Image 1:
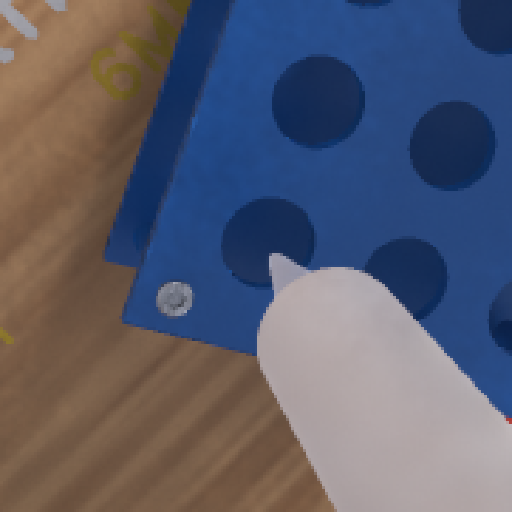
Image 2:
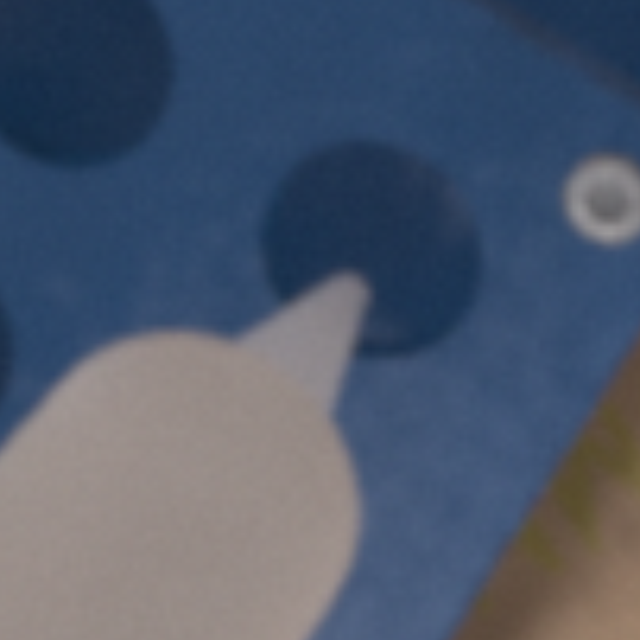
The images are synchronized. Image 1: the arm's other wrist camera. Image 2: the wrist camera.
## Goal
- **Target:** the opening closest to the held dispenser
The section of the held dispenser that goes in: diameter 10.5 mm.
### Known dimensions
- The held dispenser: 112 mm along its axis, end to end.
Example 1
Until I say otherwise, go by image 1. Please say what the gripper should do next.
It's lined up and straight, so push it straight in.
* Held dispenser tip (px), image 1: (275, 260)
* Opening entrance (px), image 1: (268, 243)
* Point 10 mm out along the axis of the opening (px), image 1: (282, 262)
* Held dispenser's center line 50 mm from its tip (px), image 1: (365, 387)
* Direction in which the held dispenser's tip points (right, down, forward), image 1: [-0.37, -0.18, 0.91]
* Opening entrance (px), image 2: (370, 250)
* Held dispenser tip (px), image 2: (348, 292)
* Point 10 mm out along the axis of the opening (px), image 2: (331, 301)
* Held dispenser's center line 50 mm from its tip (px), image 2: (103, 610)
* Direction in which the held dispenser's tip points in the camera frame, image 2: [0.37, -0.21, 0.91]
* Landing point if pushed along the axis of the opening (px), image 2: (380, 250)
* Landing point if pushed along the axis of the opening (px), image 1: (264, 244)
